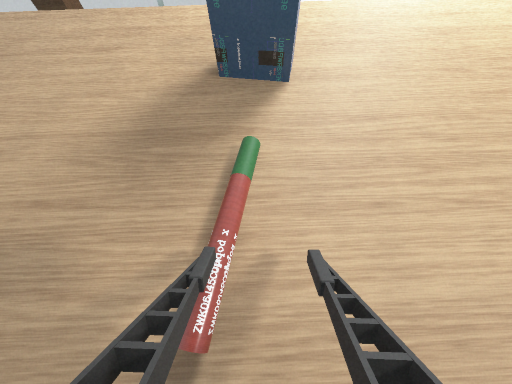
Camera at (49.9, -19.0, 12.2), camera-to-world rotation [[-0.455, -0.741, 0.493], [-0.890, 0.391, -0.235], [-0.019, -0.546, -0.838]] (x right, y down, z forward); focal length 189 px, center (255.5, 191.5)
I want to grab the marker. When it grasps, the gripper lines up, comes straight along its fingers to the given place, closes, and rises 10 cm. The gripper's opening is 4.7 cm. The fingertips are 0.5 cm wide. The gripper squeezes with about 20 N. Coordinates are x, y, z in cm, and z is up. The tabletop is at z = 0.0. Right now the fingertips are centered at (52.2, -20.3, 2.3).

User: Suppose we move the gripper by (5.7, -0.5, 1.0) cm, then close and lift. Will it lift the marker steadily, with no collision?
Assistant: No.
